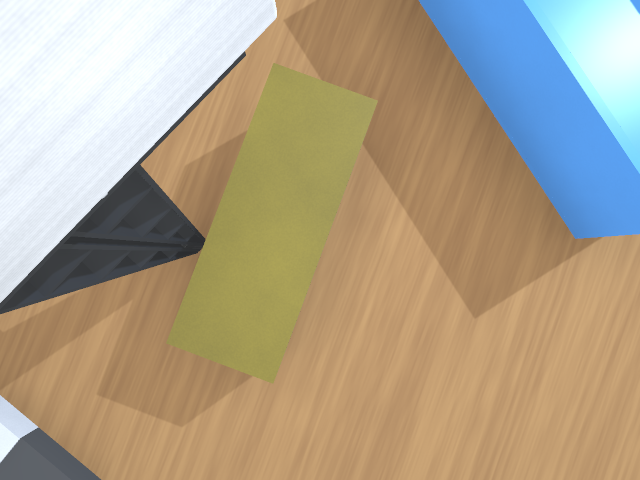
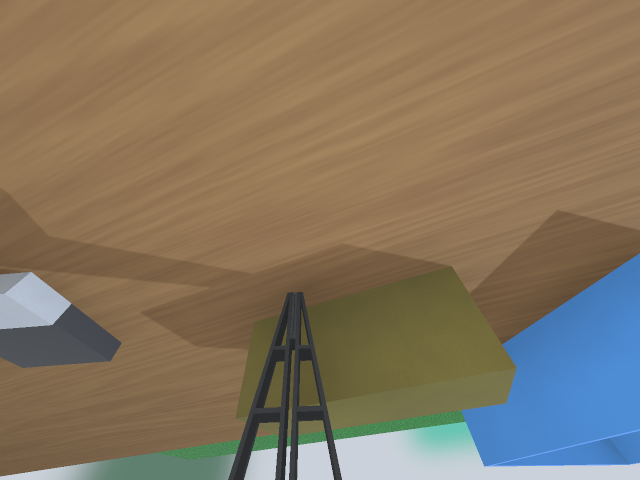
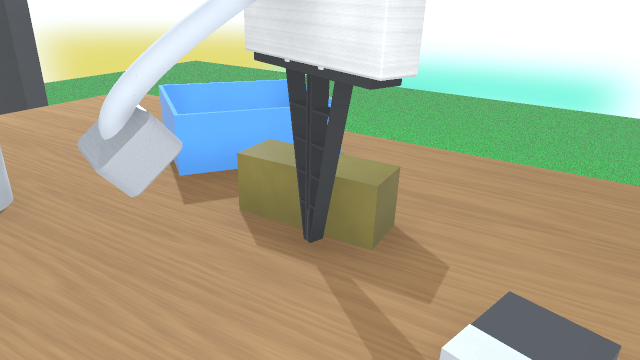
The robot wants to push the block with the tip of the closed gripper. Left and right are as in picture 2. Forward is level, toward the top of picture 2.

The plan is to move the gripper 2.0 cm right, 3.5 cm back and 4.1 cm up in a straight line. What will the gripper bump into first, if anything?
The block
